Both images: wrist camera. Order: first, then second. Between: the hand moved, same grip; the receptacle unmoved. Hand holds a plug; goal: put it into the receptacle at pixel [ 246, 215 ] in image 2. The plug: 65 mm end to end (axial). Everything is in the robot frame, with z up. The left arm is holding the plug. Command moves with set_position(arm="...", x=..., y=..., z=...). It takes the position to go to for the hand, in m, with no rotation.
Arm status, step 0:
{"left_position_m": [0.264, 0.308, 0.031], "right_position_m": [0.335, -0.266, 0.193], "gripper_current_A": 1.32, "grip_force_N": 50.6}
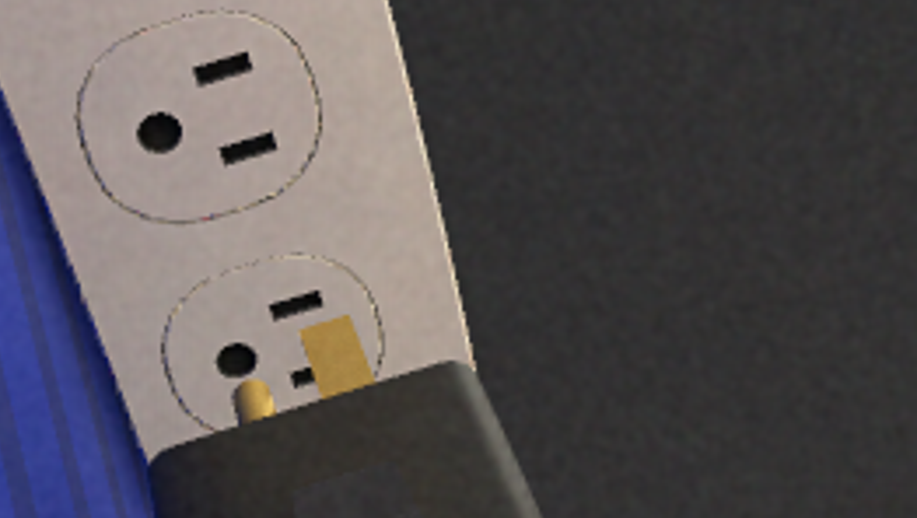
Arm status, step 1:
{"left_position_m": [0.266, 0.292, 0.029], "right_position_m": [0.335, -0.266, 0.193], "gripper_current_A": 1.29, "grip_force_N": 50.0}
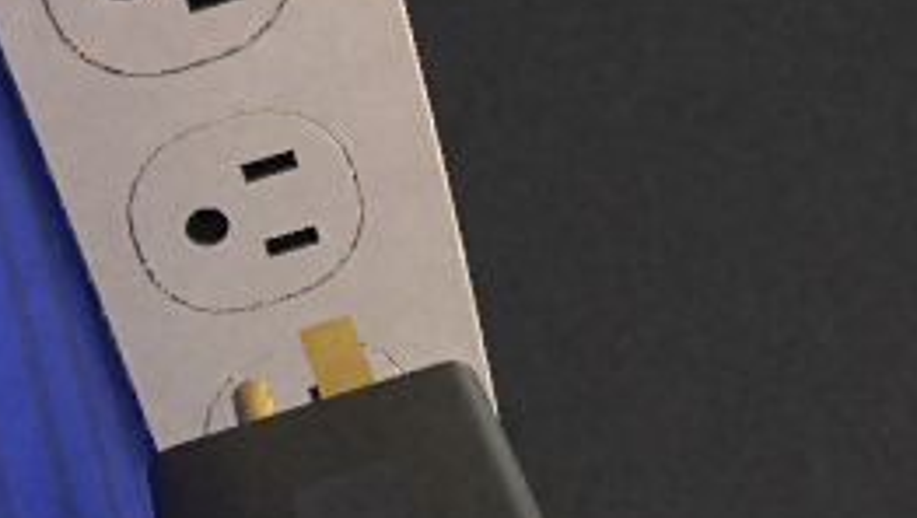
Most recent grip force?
50.0 N
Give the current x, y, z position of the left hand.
[0.266, 0.292, 0.029]
